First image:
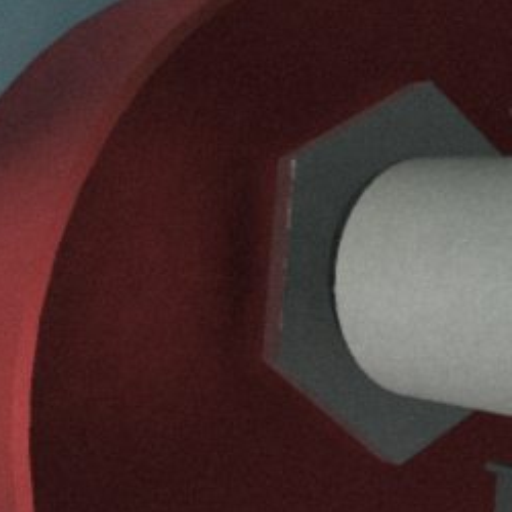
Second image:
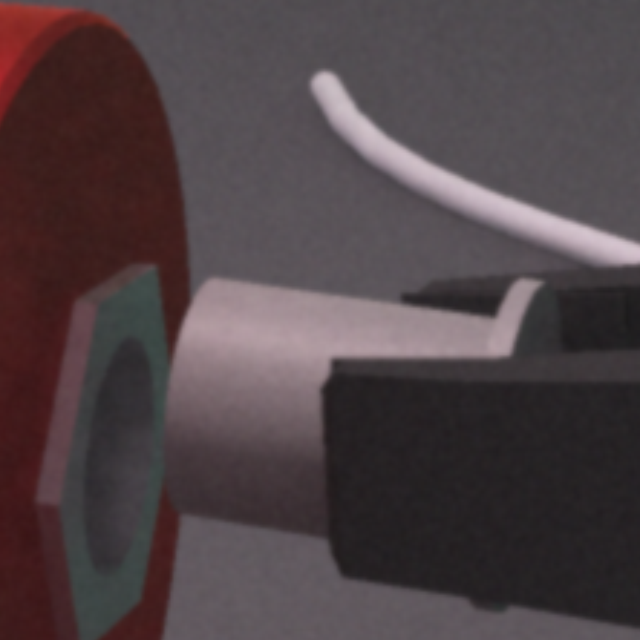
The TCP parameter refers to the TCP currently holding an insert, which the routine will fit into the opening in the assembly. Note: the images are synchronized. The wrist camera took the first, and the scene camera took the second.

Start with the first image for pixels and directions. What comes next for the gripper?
Move the insert 6.8 mm to the far side. Then slide it straight in.
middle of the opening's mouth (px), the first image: (415, 272)
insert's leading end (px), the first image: (423, 276)
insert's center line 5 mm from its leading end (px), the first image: (470, 281)
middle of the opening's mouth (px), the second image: (119, 456)
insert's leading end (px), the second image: (199, 396)
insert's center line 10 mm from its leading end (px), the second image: (308, 413)
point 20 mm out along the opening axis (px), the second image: (337, 486)
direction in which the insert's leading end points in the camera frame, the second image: [-0.88, -0.11, 0.45]
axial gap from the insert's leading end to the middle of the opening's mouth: 7.2 mm
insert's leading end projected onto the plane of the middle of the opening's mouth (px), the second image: (121, 386)
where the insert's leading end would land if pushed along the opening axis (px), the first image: (362, 272)
